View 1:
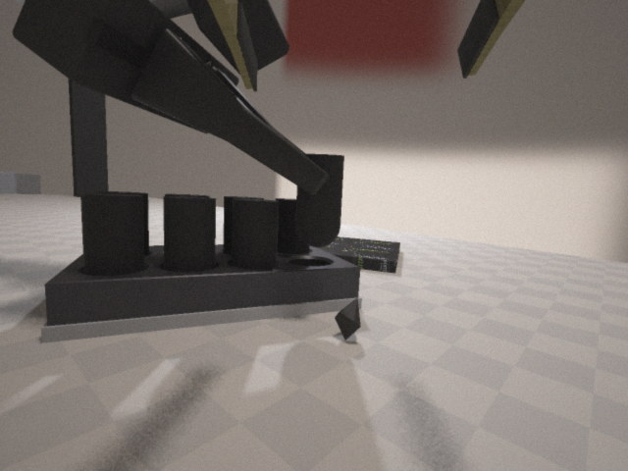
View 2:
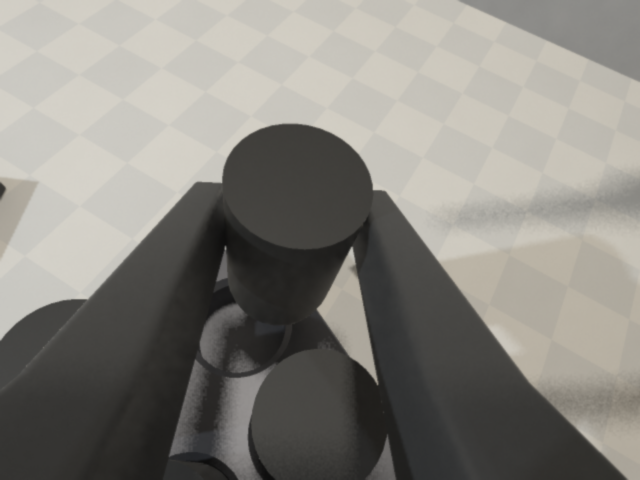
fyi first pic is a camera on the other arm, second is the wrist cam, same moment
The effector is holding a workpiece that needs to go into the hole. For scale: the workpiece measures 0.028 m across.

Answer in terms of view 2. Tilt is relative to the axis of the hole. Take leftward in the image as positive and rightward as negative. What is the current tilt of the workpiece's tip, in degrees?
4°
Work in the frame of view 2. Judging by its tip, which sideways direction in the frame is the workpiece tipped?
Left
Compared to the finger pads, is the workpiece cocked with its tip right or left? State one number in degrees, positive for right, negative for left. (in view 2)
-5
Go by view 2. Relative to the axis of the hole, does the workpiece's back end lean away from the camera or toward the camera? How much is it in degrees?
toward, 1 deg
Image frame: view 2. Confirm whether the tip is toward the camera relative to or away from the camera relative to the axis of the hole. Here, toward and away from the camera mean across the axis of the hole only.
away
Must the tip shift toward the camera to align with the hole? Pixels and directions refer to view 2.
yes
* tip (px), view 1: [317, 246]
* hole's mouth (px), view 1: [309, 260]
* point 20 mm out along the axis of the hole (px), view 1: [311, 231]
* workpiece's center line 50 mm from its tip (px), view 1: [320, 166]
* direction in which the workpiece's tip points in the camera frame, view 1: [-0.04, 0.98, 0.20]
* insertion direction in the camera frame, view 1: [-0.05, 0.99, 0.14]
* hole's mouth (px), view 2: [239, 323]
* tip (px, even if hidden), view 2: [276, 291]
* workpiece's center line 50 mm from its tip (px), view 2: [295, 200]
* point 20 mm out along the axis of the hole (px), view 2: [235, 301]
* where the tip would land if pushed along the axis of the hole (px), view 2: [275, 304]
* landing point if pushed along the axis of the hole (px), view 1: [316, 264]
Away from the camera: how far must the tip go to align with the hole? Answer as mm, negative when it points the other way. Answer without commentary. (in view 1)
12.0
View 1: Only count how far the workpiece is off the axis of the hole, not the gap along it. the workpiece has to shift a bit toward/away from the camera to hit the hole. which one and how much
away, 12.0 mm
